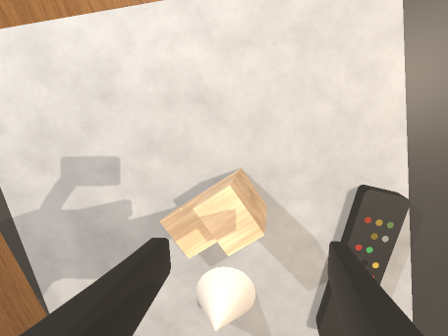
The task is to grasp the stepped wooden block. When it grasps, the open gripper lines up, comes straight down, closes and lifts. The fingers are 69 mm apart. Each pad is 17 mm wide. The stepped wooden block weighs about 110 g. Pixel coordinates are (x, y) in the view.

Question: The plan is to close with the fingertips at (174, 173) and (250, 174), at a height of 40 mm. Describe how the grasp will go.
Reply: It slips out as the fingers close.
